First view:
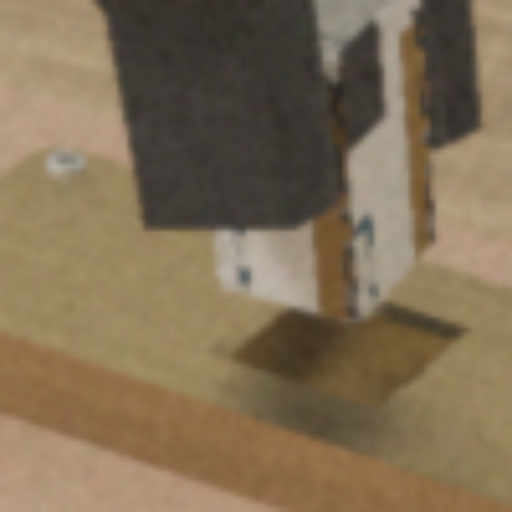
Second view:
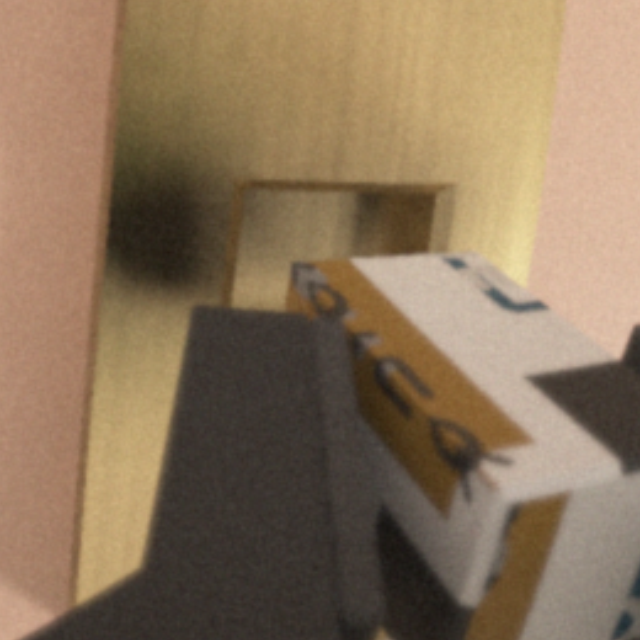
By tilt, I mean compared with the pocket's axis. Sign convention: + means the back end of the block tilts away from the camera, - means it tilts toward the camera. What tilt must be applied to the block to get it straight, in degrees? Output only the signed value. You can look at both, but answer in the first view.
+5
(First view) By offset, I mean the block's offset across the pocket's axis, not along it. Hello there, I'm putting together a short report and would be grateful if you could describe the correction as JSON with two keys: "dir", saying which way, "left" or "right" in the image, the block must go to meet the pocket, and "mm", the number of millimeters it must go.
{"dir": "right", "mm": 2}
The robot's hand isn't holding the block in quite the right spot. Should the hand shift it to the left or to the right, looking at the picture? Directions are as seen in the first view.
It should shift it to the right.
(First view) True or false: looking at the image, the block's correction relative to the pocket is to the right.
True
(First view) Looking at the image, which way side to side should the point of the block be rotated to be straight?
Left
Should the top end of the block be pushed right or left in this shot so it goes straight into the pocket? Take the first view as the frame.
Right.
